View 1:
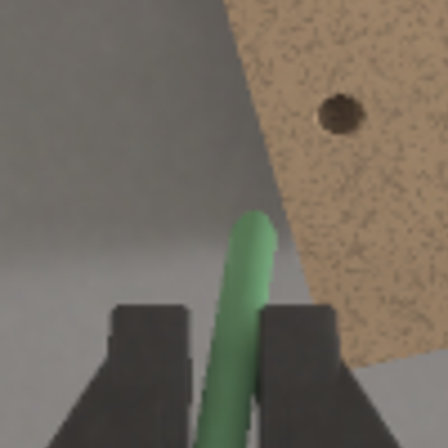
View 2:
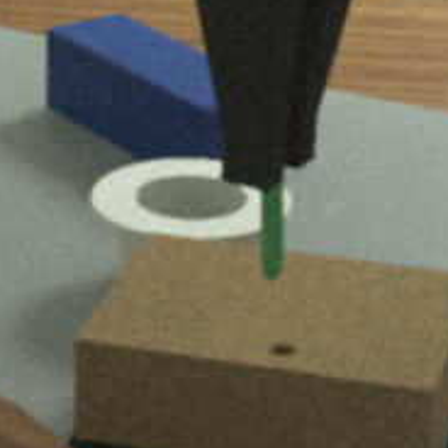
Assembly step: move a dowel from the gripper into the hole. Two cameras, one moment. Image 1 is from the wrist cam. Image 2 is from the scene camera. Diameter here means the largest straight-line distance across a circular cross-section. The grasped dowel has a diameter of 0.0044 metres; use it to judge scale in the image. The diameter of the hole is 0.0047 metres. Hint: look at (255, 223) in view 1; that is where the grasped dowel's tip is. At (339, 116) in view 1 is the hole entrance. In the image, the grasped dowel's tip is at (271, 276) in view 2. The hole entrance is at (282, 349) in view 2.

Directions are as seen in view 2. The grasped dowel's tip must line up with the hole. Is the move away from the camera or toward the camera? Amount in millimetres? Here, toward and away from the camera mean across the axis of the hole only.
Away, 8.8 mm

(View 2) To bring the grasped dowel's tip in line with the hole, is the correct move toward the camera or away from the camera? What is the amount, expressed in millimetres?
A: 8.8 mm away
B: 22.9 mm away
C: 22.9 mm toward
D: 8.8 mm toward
A
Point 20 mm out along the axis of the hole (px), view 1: (349, 211)
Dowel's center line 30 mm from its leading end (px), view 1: (227, 400)
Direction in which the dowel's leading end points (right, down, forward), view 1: [0.09, -0.48, 0.87]
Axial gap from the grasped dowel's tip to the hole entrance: 20.1 mm
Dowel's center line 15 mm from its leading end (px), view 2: (272, 207)
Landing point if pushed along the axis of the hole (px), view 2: (266, 369)

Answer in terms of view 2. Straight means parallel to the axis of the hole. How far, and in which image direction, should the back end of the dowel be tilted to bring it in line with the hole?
2° to the right

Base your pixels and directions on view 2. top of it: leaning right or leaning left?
left
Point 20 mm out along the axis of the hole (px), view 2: (288, 258)

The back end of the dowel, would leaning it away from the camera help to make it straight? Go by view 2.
Yes

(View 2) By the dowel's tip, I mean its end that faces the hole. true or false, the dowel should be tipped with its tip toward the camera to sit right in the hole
true
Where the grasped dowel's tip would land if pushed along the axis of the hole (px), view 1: (252, 127)
